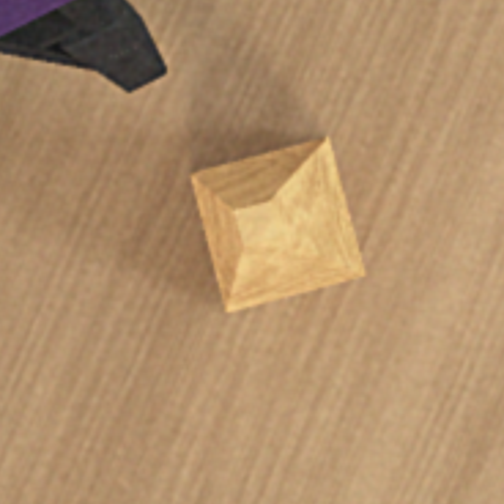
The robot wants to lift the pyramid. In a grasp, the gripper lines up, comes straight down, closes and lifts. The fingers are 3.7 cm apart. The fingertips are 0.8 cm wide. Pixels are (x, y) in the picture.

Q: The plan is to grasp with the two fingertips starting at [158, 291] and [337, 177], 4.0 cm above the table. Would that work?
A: Yes
